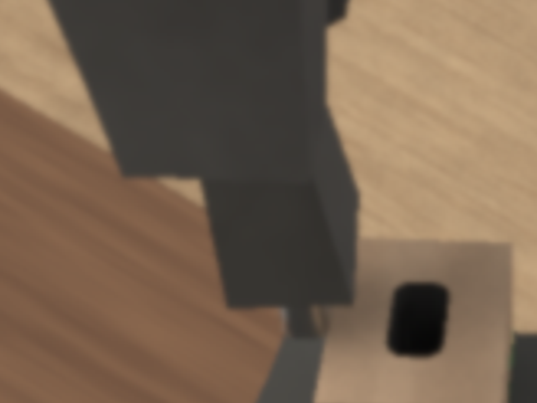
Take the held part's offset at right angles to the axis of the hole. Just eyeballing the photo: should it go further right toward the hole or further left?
It should go further right.

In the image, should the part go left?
No

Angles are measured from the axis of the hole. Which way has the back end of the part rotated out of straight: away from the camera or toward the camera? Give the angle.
Toward the camera, 10°

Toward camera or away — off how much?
1.4 mm away from the camera.

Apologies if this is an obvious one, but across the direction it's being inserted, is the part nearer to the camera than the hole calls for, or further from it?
further

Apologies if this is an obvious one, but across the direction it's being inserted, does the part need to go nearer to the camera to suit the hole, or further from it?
nearer

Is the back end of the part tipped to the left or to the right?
left

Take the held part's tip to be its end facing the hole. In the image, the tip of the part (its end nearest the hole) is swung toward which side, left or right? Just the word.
right

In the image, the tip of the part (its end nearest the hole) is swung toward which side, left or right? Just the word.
right
